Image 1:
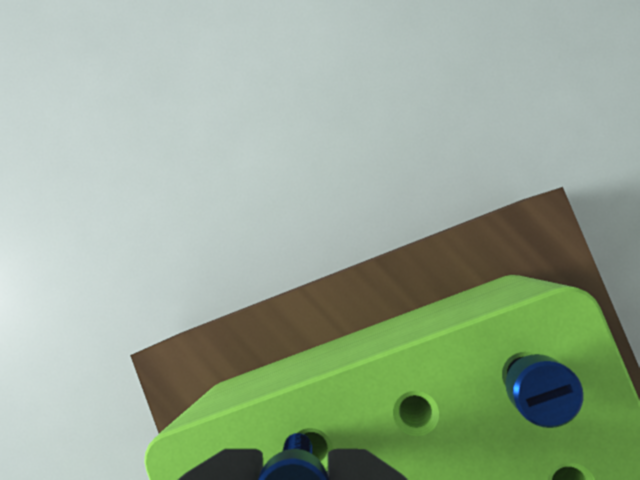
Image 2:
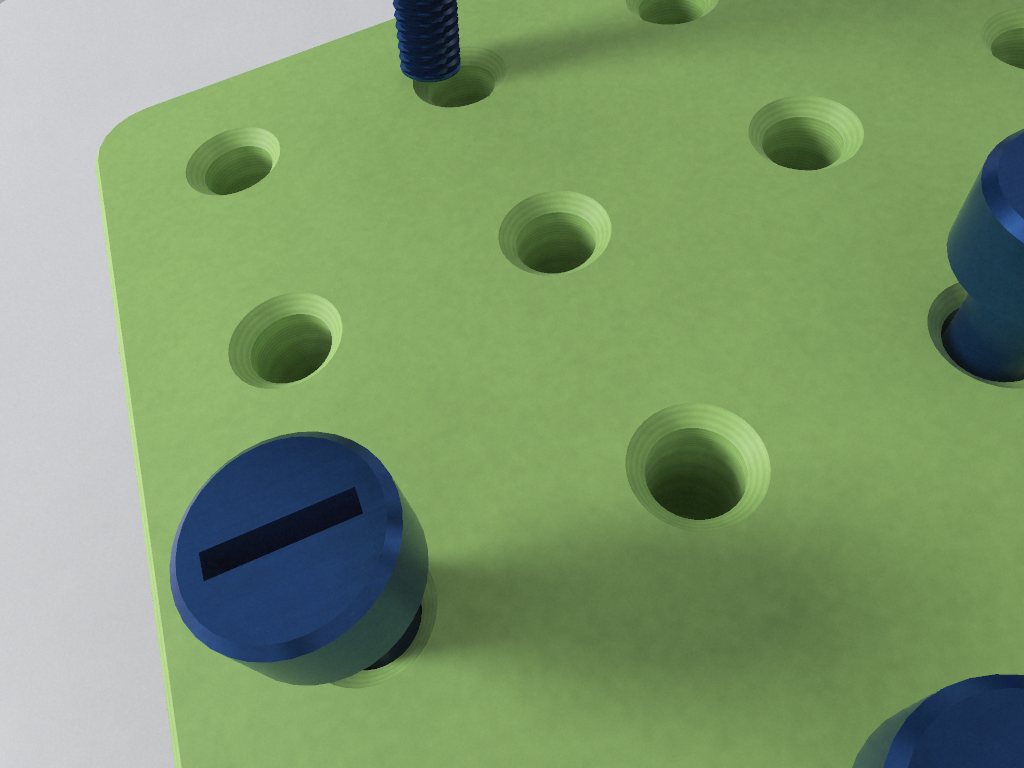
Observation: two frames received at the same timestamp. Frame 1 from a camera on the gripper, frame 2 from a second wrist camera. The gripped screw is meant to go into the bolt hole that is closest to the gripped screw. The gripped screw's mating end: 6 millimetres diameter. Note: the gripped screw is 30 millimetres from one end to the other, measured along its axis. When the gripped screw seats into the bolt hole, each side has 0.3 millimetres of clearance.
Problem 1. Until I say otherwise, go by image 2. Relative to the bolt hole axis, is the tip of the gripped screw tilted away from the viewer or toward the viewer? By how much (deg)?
Toward, 6.9 degrees

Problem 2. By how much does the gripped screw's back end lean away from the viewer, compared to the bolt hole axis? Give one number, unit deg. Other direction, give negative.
6.9

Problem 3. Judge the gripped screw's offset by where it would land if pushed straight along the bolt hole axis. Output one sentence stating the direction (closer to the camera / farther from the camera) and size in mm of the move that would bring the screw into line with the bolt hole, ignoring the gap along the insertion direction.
Move it 1 mm closer to the camera.

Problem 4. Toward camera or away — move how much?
1 mm toward the camera.

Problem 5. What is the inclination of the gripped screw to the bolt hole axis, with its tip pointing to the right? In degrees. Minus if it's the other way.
-8.9

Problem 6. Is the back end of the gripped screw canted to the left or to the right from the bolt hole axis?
Right

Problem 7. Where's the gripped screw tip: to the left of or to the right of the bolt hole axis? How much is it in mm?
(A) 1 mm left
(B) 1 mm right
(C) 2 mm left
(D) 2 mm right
C

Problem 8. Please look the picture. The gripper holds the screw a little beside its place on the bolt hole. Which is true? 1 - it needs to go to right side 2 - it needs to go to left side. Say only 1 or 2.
1
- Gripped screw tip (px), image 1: (297, 447)
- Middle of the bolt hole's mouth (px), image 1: (311, 450)
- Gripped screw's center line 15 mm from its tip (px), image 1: (295, 469)
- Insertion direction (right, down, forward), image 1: [0.12, 0.01, 0.99]
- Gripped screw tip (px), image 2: (430, 68)
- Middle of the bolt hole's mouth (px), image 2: (459, 75)
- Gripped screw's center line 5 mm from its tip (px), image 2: (426, 15)
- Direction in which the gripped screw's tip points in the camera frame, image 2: [0.00, 0.65, 0.76]
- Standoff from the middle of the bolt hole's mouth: 1 mm
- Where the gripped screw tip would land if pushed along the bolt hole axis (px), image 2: (432, 74)
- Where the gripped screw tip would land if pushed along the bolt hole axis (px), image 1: (298, 445)
